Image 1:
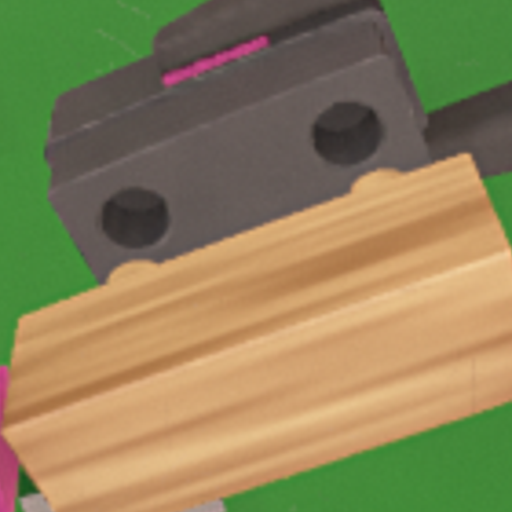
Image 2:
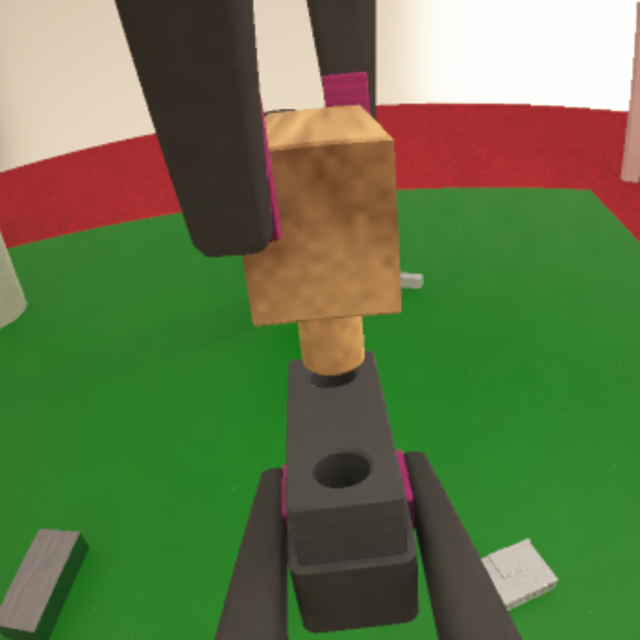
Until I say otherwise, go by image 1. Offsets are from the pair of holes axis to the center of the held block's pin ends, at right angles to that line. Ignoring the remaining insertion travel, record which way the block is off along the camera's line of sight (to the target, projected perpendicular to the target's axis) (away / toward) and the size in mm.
Toward, 1.8 mm
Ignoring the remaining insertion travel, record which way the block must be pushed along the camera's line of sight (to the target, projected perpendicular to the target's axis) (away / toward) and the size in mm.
Away, 1.8 mm
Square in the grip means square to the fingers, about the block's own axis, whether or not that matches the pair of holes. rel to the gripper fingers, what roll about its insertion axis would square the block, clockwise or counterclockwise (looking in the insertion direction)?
clockwise
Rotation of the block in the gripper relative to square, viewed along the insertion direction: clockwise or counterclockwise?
Counterclockwise
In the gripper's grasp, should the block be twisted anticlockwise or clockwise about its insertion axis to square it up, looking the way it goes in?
Clockwise
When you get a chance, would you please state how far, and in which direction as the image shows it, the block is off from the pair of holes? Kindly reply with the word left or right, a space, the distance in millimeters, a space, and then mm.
right 1.6 mm
